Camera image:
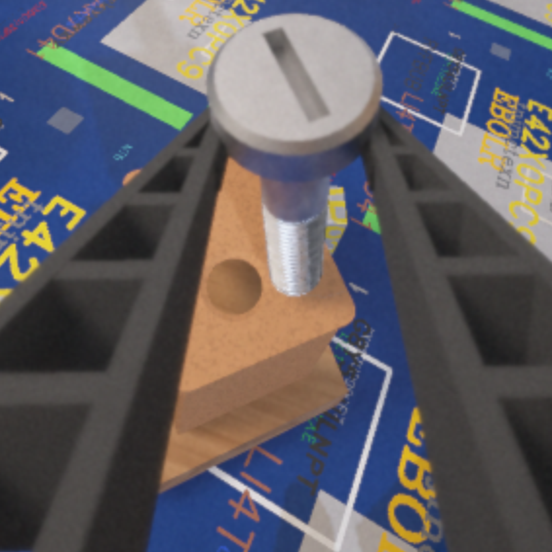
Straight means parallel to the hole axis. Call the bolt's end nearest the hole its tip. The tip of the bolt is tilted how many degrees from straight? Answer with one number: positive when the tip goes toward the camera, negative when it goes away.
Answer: -7°
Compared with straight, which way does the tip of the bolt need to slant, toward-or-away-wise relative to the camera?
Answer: Toward the camera
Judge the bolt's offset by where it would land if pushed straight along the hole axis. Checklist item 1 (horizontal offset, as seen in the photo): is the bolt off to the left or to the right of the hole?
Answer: Right
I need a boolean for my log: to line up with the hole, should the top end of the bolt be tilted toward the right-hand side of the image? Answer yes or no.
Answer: yes
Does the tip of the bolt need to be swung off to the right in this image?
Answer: No.
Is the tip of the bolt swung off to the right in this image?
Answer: Yes.
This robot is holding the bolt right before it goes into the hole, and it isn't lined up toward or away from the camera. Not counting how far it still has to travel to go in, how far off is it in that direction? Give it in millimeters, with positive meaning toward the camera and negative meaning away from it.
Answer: -7 mm
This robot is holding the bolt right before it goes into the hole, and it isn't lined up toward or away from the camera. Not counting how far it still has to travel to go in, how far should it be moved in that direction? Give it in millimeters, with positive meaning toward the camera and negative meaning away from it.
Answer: +7 mm
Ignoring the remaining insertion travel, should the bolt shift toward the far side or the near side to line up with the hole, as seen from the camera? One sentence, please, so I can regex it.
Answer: It should shift toward the near side.
